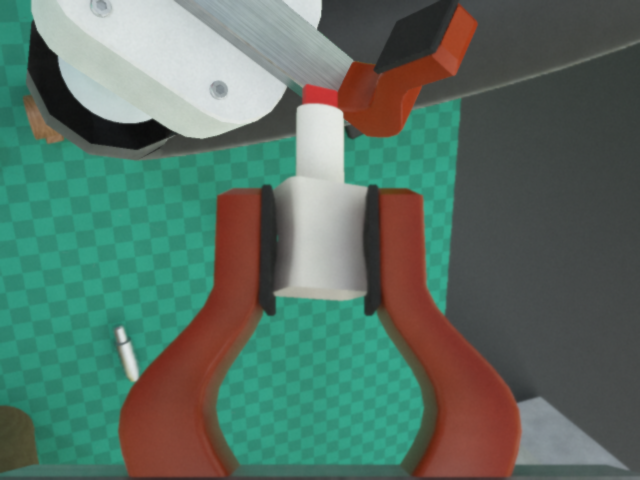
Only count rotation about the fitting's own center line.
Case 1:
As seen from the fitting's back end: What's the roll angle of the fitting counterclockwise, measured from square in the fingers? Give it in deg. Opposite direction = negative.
-25.8
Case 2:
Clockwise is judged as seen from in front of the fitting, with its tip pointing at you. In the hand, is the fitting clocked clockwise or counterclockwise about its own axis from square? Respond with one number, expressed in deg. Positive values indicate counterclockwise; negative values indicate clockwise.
25.8
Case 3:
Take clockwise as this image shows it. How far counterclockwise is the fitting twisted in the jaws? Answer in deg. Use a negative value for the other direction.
-25.8
